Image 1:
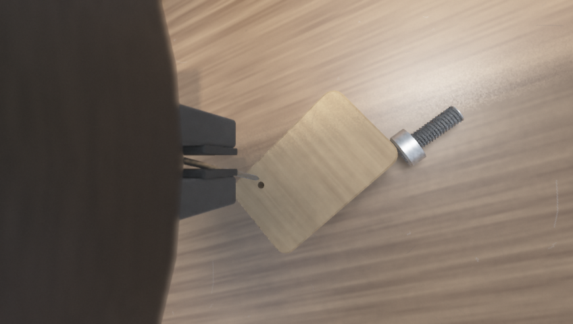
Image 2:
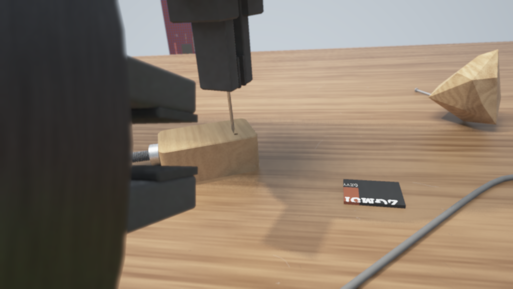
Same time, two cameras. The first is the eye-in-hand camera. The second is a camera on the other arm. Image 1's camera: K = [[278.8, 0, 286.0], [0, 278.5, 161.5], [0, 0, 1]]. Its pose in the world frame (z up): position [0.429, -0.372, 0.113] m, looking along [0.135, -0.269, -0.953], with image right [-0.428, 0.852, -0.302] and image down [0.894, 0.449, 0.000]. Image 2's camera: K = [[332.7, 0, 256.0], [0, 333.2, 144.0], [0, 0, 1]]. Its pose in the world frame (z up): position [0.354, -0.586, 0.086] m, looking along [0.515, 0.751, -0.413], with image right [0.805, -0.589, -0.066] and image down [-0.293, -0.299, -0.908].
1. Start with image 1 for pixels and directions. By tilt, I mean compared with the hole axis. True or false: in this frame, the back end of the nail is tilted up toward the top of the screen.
True
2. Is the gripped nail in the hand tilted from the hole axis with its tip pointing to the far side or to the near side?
near side
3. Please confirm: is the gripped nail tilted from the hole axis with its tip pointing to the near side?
yes
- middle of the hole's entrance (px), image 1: (260, 185)
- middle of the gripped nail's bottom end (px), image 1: (259, 178)
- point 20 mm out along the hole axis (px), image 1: (239, 189)
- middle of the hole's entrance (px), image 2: (236, 134)
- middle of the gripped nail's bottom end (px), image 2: (233, 133)
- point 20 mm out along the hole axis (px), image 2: (233, 105)
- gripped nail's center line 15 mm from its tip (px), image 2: (231, 113)
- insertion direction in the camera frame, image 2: [0.07, 0.91, 0.41]
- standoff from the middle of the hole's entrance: 1.9 mm
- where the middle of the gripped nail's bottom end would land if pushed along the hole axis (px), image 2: (233, 135)
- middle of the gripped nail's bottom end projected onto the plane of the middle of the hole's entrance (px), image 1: (261, 178)
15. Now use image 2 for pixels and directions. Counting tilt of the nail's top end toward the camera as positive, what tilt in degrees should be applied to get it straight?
-11°
